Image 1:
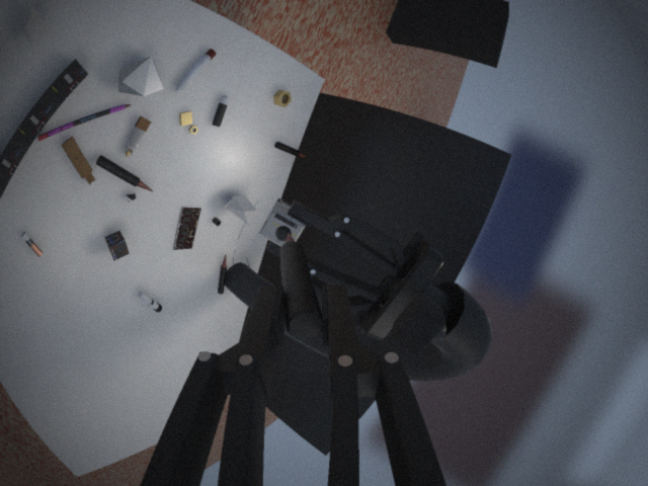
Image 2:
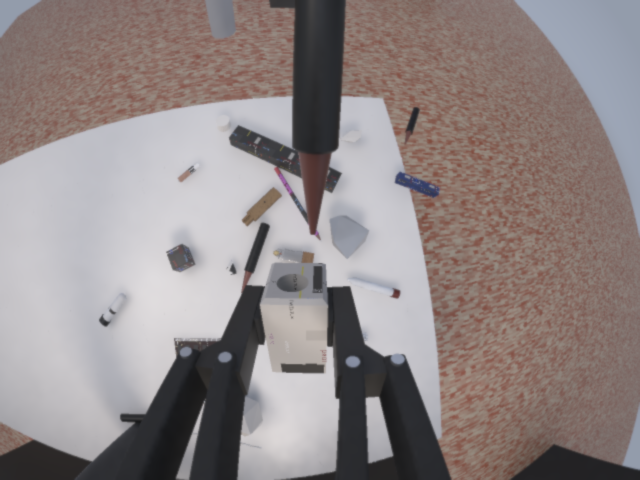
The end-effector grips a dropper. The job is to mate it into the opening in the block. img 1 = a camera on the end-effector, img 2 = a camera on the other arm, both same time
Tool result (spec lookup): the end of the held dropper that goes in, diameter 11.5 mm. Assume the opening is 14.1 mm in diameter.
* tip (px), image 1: [288, 234]
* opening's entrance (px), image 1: [283, 233]
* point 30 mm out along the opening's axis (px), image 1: [280, 245]
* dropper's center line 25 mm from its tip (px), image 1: [290, 246]
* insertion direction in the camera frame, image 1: [-0.05, -0.31, 0.95]
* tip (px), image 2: [312, 233]
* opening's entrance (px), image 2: [292, 282]
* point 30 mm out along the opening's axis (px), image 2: [289, 218]
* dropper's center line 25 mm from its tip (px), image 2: [314, 171]
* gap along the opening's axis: 24.5 mm
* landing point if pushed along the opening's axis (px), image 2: [313, 285]
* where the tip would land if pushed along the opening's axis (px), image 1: [290, 225]
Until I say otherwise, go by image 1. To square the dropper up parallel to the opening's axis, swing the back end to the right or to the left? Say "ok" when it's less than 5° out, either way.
left
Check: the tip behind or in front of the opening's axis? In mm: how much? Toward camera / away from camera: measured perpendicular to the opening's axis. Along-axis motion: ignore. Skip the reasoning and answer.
in front, 8.3 mm
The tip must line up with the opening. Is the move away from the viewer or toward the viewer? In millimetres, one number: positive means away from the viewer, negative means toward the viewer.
8.3
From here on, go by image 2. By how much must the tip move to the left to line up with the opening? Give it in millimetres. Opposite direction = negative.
9.0
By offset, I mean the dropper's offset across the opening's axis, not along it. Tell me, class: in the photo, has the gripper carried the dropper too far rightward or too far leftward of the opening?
It has carried it too far rightward.
